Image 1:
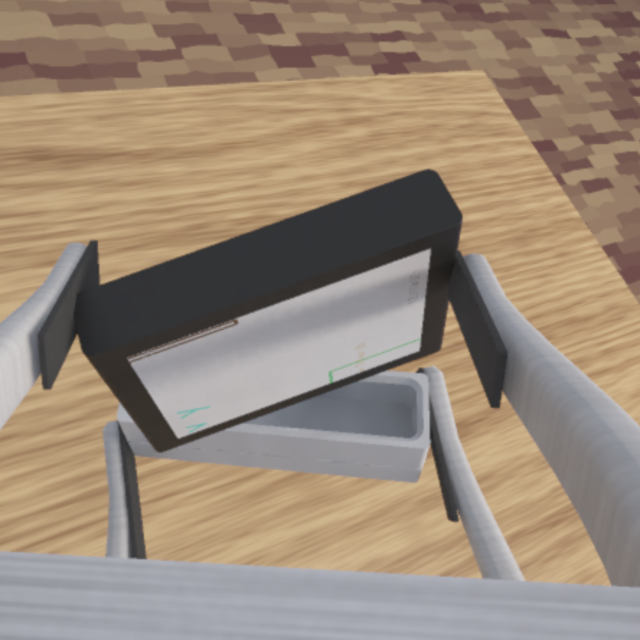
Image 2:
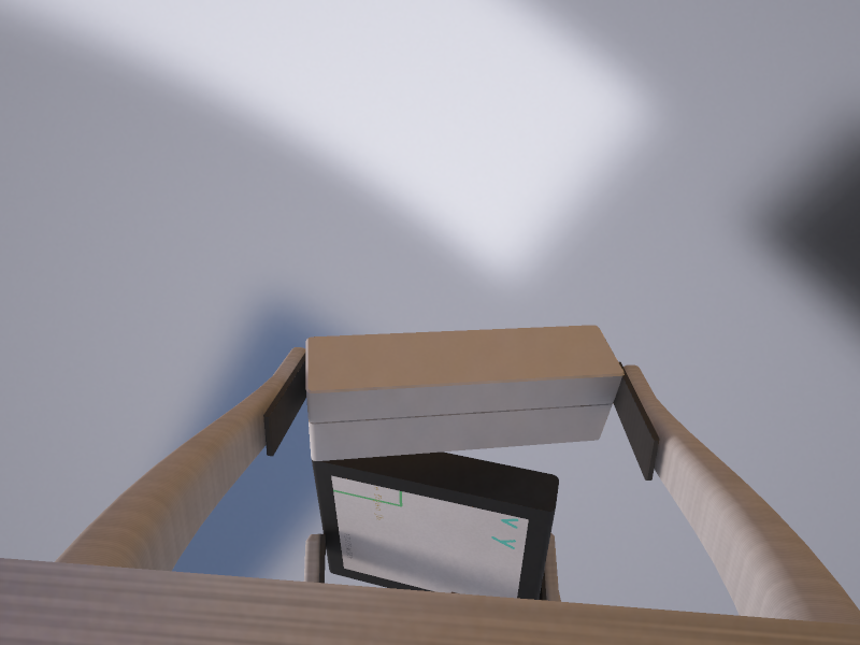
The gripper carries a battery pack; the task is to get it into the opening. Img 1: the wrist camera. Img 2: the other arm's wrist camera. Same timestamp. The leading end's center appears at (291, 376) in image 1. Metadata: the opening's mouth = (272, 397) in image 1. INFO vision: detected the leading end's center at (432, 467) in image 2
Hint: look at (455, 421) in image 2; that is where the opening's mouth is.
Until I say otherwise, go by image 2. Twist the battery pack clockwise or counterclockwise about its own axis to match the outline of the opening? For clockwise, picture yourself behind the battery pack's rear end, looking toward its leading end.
Clockwise

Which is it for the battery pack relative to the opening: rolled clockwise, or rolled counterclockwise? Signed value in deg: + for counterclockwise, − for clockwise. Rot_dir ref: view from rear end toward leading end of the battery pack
24

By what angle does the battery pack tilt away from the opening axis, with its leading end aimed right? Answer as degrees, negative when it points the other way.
-5

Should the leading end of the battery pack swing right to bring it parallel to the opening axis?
Yes

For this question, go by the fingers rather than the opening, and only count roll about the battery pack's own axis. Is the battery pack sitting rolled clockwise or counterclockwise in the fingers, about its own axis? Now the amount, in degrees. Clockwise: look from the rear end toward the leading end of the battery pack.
21 degrees counterclockwise

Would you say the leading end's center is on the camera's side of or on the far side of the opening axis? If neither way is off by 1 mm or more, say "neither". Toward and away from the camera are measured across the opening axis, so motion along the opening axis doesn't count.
Camera's side

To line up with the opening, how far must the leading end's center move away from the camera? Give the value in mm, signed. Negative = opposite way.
3

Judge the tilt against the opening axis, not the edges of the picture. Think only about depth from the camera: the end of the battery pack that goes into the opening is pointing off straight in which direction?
Away from the camera
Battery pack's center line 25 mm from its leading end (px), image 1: (280, 331)
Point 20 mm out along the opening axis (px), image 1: (269, 360)
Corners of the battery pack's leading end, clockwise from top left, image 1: (141, 403), (420, 302), (444, 349), (155, 455)
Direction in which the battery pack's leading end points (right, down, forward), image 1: [0.16, 0.54, 0.83]
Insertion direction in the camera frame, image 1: [0.09, 0.60, 0.79]
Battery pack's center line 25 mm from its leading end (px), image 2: (432, 523)
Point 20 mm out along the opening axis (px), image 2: (448, 468)
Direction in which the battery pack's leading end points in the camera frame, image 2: [0.00, -0.82, -0.58]
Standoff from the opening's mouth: 16 mm
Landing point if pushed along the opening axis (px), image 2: (437, 428)
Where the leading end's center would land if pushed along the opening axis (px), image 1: (292, 406)

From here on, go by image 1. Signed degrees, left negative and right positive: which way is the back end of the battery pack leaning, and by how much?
-4°

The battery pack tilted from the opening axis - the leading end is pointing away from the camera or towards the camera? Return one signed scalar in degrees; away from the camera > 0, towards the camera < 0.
4
